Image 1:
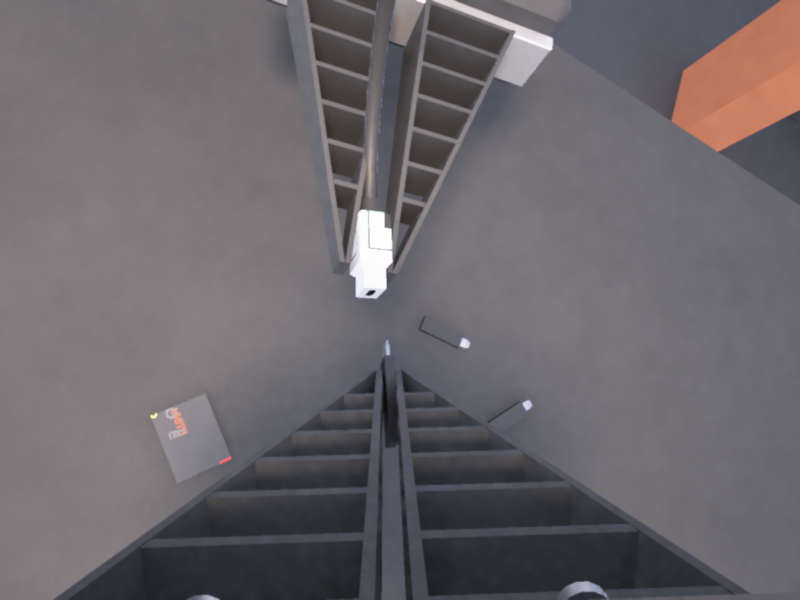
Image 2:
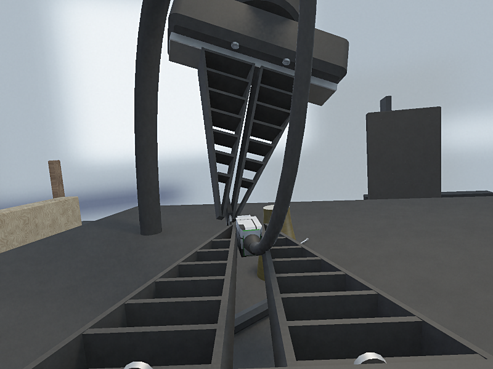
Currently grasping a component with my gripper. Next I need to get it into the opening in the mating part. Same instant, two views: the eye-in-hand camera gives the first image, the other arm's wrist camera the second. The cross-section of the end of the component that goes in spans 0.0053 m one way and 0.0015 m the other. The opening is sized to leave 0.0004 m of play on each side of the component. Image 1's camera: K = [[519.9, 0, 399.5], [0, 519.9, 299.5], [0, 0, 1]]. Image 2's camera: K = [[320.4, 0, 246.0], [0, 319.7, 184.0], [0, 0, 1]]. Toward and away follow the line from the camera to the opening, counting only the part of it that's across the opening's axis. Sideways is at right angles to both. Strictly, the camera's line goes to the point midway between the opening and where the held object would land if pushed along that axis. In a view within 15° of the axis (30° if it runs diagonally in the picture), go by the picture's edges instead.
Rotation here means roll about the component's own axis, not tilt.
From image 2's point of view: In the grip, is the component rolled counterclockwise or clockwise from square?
counterclockwise
